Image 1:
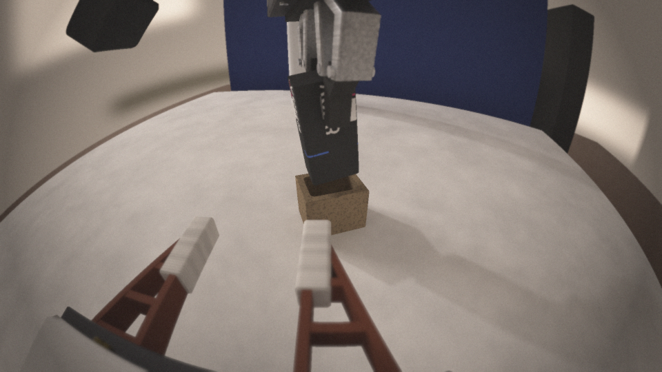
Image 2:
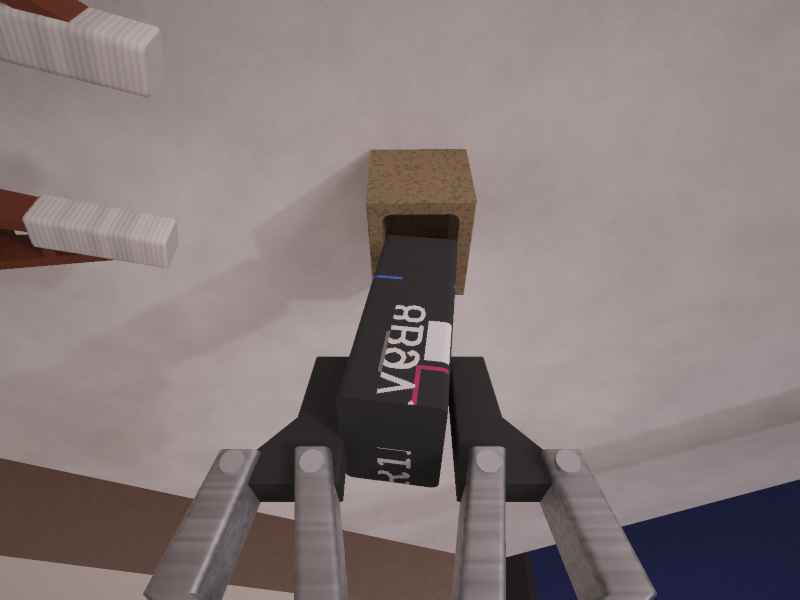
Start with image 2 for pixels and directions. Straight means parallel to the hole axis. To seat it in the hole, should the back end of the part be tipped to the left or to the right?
right
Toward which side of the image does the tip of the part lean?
Right
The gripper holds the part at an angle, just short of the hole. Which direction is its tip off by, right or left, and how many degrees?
Right, 7.1 degrees
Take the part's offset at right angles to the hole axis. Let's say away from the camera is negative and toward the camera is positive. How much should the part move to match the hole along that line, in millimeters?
+0.8 mm
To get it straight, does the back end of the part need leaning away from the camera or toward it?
Away from the camera
